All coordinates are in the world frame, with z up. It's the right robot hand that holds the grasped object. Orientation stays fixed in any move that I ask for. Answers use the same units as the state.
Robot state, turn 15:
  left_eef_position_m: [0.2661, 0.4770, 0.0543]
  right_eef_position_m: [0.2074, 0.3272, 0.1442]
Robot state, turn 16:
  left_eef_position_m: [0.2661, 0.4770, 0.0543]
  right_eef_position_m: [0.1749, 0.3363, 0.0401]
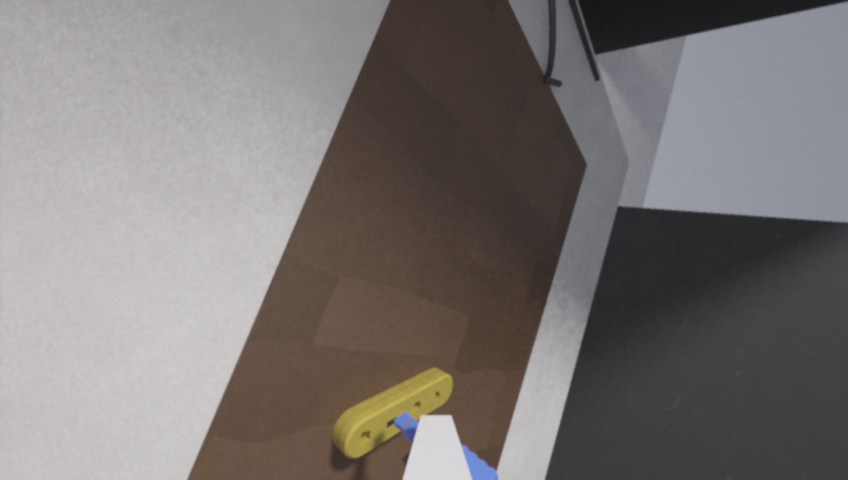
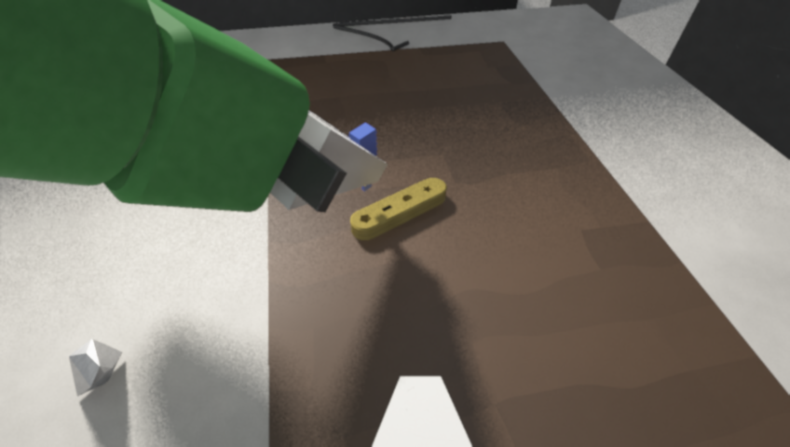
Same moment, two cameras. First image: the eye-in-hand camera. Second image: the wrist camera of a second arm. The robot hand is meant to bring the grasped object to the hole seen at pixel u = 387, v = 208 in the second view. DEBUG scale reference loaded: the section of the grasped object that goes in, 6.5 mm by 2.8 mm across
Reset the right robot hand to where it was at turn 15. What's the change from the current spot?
[0.0325, -0.0091, 0.1041]
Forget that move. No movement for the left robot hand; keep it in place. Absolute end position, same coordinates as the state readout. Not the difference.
[0.2661, 0.4770, 0.0543]
